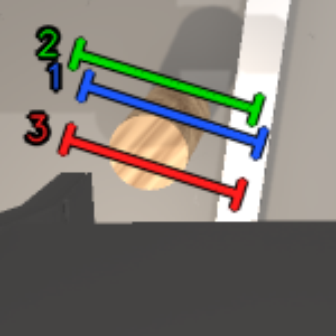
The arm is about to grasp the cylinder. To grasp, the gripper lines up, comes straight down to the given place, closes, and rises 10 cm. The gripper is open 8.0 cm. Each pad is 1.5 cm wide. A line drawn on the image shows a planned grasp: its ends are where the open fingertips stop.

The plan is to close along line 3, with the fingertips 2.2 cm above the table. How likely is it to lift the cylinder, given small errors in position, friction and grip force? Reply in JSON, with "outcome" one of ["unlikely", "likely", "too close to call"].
{"outcome": "unlikely"}
